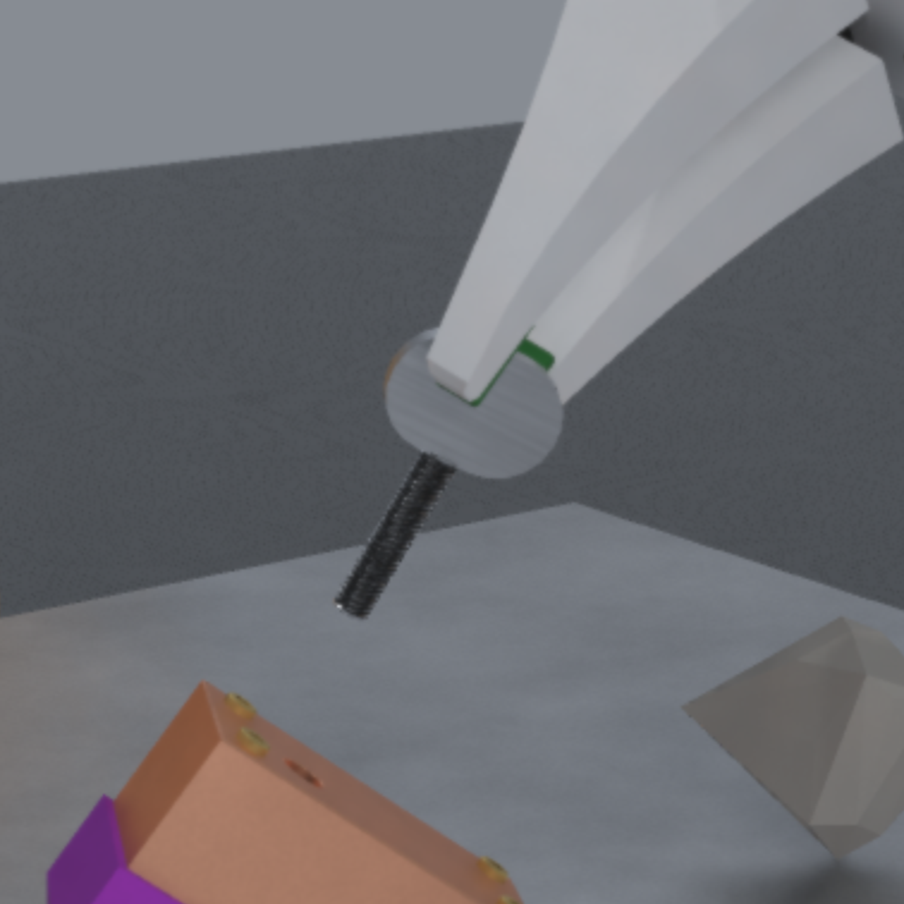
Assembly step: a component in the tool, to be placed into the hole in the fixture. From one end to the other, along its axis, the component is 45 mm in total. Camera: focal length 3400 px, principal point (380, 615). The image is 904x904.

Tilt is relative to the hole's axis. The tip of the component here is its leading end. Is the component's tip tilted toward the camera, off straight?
No.

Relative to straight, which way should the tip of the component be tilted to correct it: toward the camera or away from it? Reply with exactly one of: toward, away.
toward

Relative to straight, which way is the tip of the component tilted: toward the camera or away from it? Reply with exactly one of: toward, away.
away

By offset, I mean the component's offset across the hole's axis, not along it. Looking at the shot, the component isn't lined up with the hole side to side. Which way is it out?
Left

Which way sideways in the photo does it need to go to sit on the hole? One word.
right

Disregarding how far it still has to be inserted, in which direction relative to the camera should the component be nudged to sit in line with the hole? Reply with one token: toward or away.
toward

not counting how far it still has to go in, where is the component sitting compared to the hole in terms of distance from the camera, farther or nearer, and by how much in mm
farther, 10.3 mm

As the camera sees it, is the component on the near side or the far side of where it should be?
the far side

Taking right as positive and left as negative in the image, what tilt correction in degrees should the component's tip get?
-5°
